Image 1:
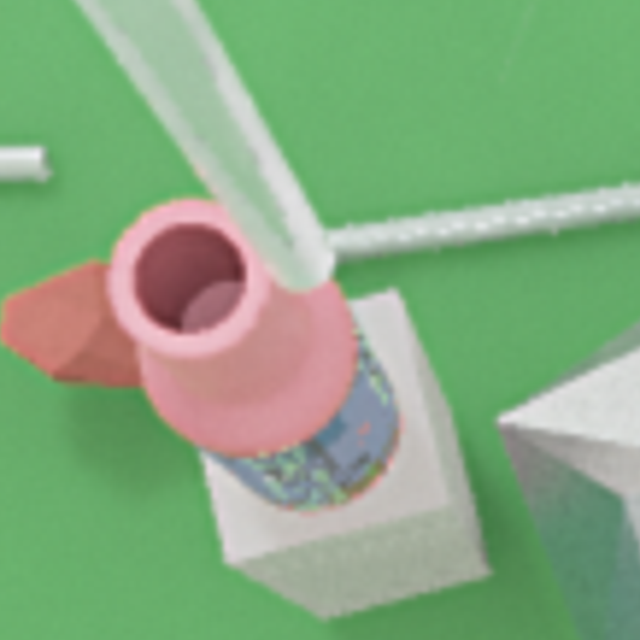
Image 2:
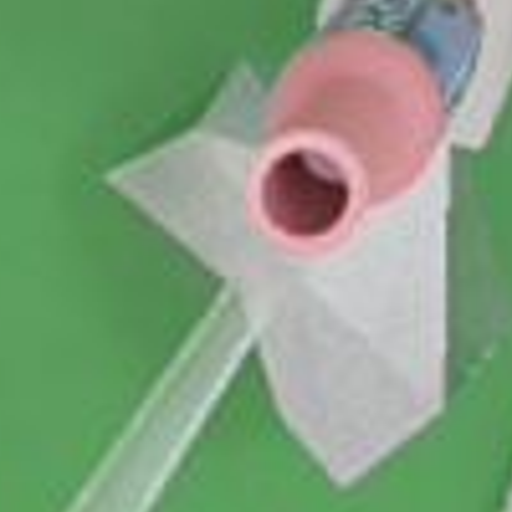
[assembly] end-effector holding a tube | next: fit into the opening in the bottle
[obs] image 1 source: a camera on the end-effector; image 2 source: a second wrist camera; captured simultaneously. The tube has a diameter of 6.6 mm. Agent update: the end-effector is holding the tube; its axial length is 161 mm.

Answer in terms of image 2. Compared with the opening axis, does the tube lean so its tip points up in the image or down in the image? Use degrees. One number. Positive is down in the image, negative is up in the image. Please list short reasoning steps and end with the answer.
Tip at [246, 301]
50 mm back along its center line: [159, 433]
If it were straight, that would be at [158, 435]
The difference has a component of 2.1 px up in the image
At about 8.51 px/mm, that's 2.1 / 8.51 = 0.2 mm
Its tail end leans asin(0.2 / 50) = 0° that way
Answer: 0
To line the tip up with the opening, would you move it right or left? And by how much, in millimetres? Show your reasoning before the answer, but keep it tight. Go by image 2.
Tip at [246, 301], opening at [304, 194]
Gap along the axis ≈ 10.7 mm
Pushed straight in, it lands at [262, 277]
Its miss has a component of 37.2 px left
Scale that way ≈ 7.49 px/mm
Offset = 37.2 / 7.49 = 5.0 mm
Answer: 5.0 mm right
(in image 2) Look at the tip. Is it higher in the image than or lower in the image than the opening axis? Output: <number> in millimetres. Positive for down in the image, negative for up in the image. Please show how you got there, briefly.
Tip at [246, 301], opening at [304, 194]
Gap along the axis ≈ 10.7 mm
Pushed straight in, it lands at [262, 277]
Its miss has a component of 86.6 px down in the image
Scale that way ≈ 7.47 px/mm
Offset = 86.6 / 7.47 = 11.6 mm
Answer: +11.6
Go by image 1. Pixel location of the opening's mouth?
[189, 277]
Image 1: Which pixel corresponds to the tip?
[300, 258]
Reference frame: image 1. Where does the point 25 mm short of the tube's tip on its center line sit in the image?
[262, 199]
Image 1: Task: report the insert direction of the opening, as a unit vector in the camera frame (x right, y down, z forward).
[-0.04, 0.22, 0.98]
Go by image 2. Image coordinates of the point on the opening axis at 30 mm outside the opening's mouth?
[261, 258]
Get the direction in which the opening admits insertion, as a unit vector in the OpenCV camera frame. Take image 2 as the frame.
[0.29, -0.48, 0.83]
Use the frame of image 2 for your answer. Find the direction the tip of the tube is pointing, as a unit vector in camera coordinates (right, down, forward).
[0.29, -0.47, 0.83]
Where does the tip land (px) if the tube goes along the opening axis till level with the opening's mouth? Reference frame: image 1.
[313, 280]
